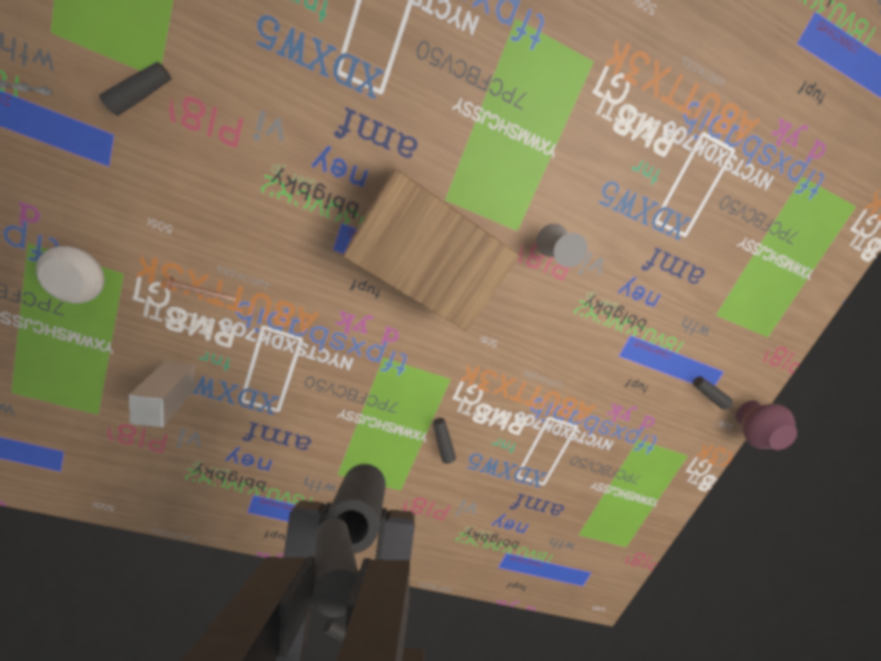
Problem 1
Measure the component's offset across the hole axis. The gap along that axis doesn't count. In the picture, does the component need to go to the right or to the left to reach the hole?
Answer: It needs to go to the right.
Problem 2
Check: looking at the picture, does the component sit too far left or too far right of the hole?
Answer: Too far left
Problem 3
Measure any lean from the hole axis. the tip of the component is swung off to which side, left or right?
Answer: left
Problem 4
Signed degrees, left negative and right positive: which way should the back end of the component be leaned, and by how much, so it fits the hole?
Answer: -11°
